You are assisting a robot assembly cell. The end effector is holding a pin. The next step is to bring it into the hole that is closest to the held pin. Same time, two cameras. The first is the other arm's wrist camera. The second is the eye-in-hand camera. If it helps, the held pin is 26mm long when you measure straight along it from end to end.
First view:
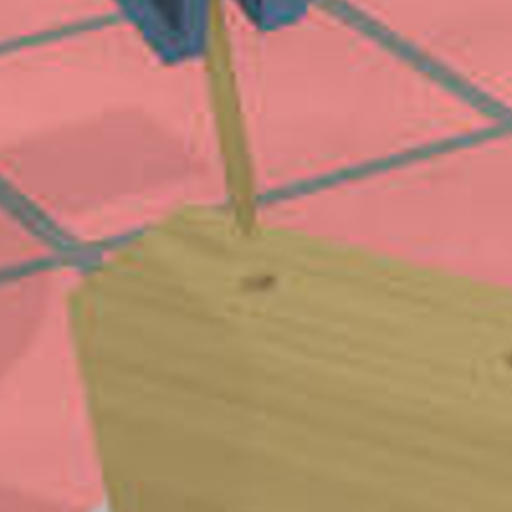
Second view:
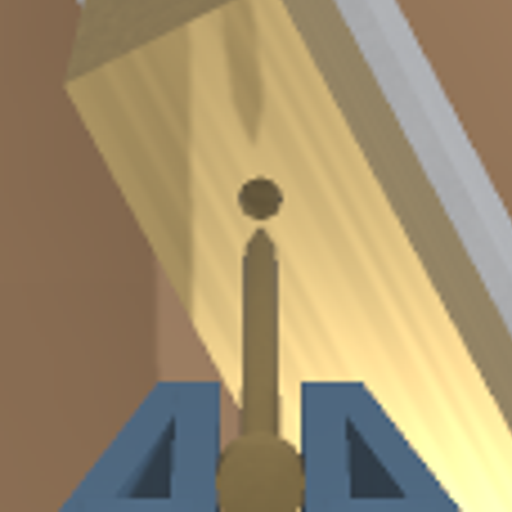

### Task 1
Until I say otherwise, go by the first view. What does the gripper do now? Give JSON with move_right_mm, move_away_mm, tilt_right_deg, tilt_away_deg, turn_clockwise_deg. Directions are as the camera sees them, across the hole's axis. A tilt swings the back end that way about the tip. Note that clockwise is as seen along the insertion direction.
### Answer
{"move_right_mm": 0.0, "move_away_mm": 0.0, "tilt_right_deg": 0, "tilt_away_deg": 0, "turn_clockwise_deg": 0}
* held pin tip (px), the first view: (250, 240)
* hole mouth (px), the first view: (257, 282)
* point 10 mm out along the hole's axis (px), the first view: (237, 171)
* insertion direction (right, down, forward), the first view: [0.06, 0.82, 0.57]
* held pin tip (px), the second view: (260, 227)
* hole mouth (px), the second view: (260, 199)
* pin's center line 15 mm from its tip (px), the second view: (260, 360)
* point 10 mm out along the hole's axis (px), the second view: (260, 278)
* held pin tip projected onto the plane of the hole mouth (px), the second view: (260, 199)
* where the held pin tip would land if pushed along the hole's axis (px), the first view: (257, 282)
